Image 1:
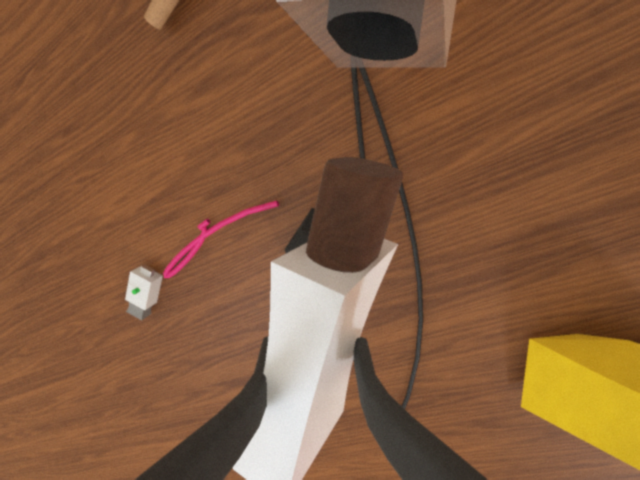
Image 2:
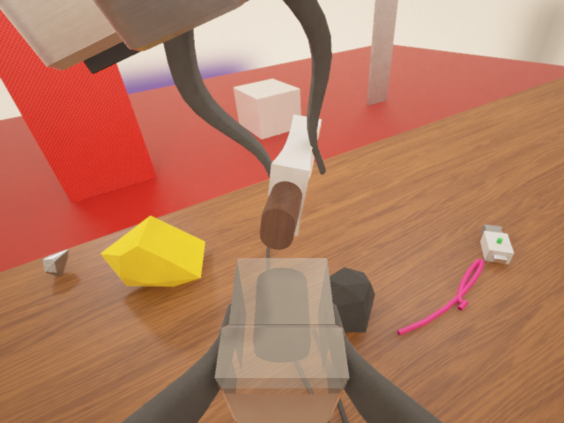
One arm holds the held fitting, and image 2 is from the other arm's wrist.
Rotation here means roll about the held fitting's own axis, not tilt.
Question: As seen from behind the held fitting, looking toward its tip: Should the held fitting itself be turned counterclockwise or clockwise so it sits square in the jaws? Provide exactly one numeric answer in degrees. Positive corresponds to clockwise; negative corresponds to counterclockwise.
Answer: 28
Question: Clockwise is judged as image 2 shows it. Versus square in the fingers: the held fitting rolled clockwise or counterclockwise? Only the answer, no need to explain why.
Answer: Clockwise
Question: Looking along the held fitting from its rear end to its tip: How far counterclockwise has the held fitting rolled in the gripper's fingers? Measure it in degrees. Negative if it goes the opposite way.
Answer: 28
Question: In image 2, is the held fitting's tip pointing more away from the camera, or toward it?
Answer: Toward
